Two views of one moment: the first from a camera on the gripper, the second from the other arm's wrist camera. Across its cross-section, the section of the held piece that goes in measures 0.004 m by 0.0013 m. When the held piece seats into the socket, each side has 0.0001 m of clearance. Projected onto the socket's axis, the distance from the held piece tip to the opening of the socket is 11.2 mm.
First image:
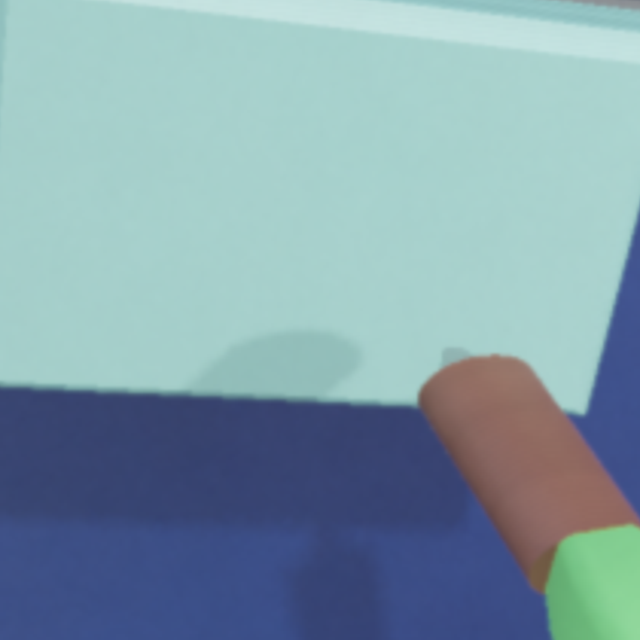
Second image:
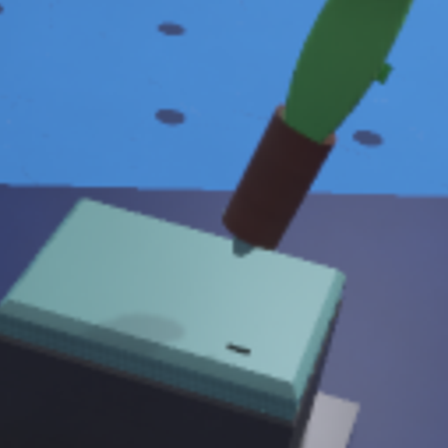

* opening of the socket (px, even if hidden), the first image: [469, 364]
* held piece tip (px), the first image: [452, 350]
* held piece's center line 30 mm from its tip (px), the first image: [623, 608]
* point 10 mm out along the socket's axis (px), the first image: [486, 435]
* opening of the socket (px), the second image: [238, 349]
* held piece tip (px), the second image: [237, 255]
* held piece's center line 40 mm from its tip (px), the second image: [356, 30]
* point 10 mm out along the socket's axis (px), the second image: [248, 299]
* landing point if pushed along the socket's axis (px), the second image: [227, 311]
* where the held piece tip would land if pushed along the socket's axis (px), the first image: [434, 272]

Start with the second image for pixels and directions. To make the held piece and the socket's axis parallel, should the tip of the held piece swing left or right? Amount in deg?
right, 15°

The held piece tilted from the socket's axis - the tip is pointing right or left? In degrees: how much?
left, 15°

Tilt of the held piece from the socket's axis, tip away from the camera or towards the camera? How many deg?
away, 4°

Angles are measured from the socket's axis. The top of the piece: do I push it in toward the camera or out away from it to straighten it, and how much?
Out away from the camera, 4 degrees

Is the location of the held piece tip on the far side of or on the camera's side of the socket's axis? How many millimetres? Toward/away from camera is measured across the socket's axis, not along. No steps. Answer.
far side, 9.8 mm

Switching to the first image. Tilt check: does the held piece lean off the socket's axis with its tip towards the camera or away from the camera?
towards
